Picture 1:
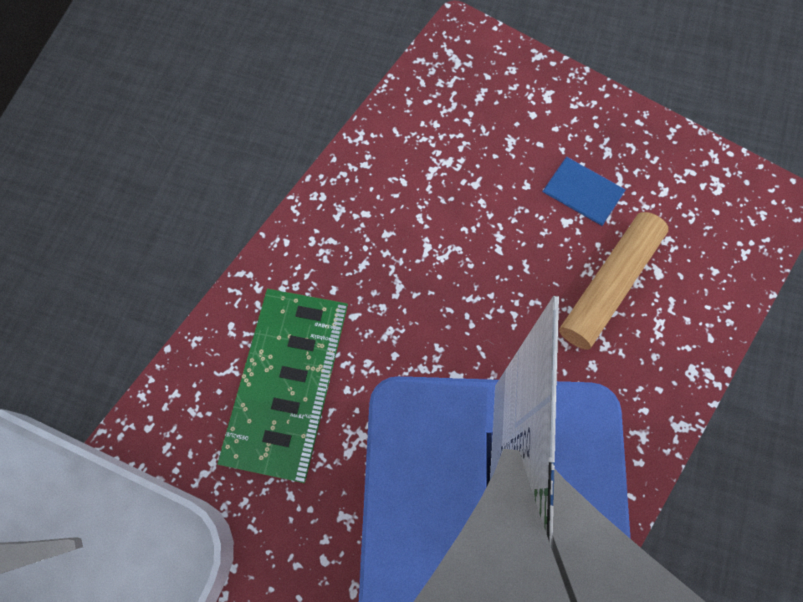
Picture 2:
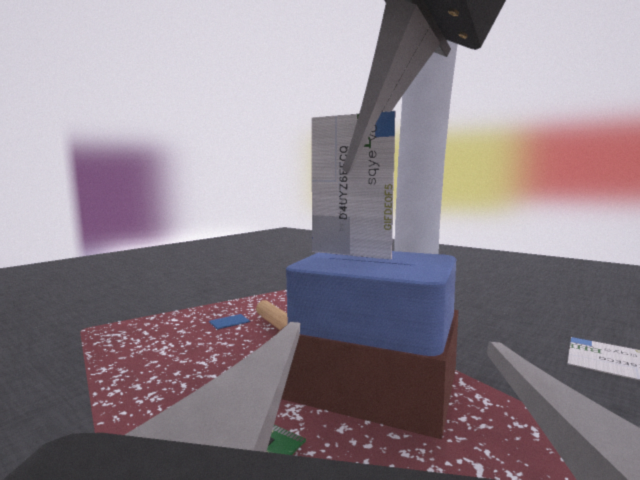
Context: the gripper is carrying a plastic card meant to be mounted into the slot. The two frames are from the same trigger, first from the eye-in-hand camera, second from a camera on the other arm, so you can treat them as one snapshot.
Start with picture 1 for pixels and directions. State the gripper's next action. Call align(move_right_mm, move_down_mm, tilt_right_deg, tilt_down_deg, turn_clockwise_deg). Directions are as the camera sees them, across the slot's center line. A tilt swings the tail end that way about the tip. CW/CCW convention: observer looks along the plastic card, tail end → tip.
align(-0.8, 13.7, 0, 0, -4)
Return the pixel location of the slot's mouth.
(489, 530)
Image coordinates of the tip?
(491, 479)
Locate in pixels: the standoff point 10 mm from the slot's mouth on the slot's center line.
(493, 532)
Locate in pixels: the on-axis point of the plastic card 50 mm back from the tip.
(517, 472)
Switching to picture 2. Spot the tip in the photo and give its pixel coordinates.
(350, 255)
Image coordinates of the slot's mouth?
(370, 261)
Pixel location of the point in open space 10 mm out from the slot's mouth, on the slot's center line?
(371, 245)
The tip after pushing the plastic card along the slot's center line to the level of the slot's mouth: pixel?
(350, 259)
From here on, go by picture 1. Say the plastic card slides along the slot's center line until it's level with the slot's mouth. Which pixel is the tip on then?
(490, 480)
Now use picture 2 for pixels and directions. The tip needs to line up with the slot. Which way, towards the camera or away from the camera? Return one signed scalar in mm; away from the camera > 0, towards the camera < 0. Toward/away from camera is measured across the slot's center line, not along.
-4.5
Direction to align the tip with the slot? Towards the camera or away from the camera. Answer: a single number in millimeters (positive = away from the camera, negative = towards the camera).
-4.5
